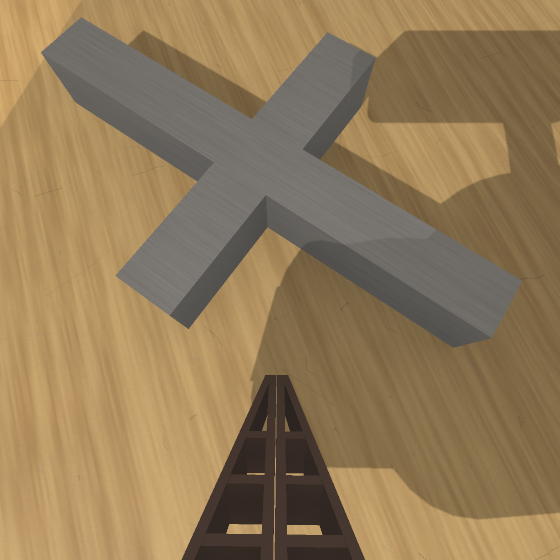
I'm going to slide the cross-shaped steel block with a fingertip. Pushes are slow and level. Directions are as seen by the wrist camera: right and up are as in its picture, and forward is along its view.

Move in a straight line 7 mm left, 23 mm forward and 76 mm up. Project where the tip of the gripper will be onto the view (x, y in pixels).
(254, 128)

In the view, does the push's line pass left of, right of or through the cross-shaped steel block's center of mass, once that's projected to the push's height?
Through it

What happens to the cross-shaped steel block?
It slides along with almost no turn.
